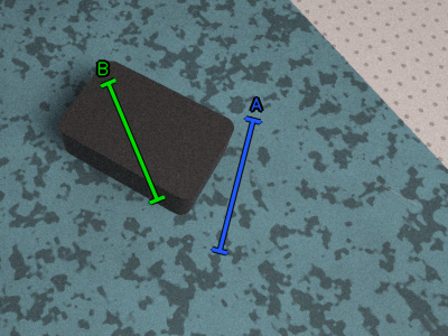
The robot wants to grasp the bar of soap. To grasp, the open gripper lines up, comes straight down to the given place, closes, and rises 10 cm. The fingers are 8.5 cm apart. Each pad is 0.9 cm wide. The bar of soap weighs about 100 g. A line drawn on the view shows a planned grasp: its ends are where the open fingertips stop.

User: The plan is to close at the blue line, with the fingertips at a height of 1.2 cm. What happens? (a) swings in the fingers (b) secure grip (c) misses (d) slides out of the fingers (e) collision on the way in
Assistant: c
